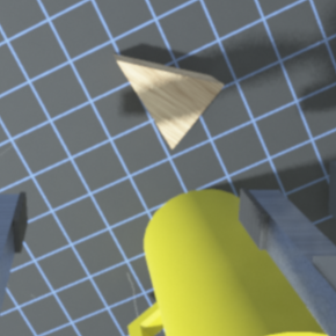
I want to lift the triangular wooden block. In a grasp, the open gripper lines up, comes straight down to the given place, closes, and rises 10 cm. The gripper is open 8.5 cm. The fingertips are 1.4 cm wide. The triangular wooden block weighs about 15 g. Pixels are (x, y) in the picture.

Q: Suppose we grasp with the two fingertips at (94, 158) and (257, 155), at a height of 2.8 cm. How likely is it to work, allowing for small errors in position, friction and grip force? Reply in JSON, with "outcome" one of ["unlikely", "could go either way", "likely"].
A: {"outcome": "unlikely"}
